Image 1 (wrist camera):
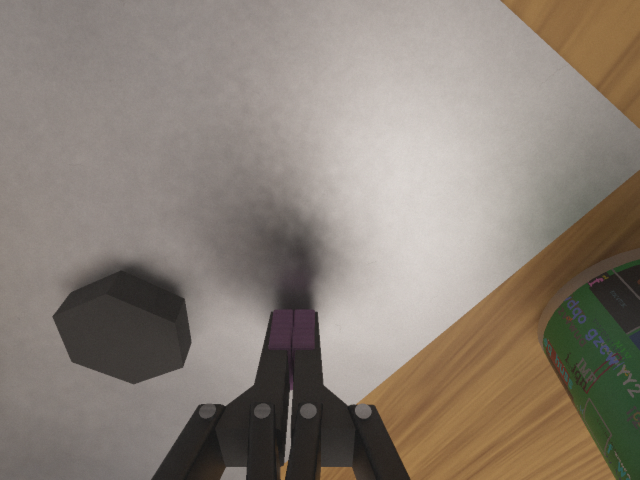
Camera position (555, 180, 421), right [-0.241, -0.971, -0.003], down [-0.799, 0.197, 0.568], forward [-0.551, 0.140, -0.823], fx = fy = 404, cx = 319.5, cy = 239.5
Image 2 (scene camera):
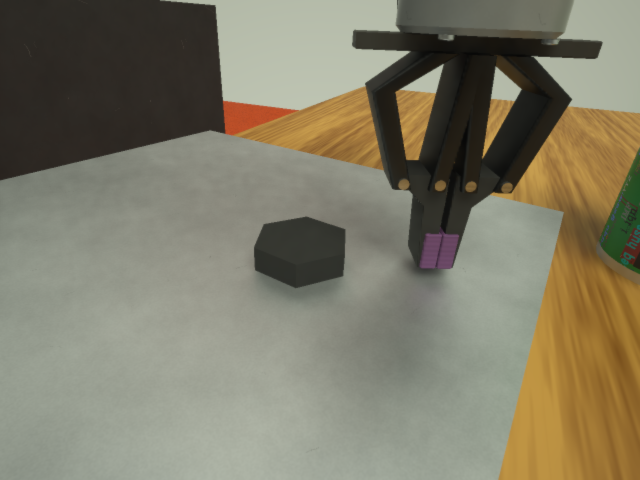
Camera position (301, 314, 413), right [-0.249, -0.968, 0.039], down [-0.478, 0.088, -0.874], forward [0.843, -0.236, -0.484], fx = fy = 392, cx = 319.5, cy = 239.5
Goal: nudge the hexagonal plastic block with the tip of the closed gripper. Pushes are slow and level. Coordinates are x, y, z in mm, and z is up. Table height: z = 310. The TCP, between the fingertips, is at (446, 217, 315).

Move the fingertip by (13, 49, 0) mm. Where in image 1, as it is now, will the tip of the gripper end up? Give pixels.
(161, 329)

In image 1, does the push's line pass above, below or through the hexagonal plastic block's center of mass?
Through it

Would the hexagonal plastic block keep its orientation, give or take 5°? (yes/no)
yes

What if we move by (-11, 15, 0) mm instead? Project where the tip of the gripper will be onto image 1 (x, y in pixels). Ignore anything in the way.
(267, 356)
